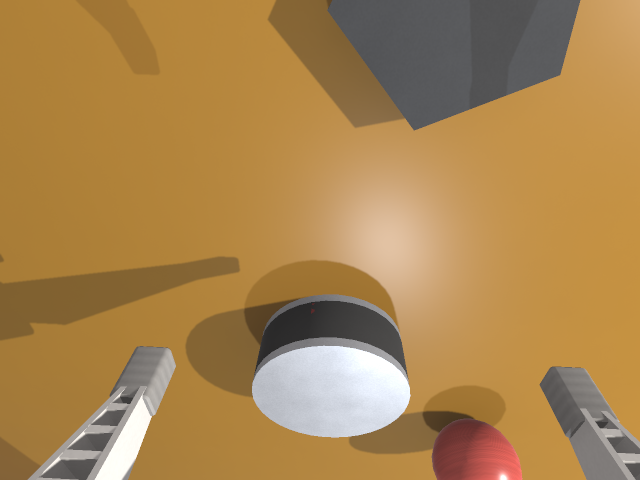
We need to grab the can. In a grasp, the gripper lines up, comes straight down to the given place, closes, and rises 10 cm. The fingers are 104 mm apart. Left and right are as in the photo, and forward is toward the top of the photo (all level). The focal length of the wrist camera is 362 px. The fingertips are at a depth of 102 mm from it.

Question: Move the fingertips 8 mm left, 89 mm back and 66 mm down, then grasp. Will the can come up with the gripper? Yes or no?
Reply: Yes

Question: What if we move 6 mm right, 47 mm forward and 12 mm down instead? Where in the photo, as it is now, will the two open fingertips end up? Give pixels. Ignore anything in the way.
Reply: (172, 189) and (615, 207)

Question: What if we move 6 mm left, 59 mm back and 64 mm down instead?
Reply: (234, 326) and (434, 335)

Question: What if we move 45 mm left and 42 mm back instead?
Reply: (76, 428) and (369, 444)

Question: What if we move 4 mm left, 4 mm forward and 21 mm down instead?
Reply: (182, 295) and (503, 310)

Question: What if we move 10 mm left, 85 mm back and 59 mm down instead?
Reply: (230, 365) and (419, 374)
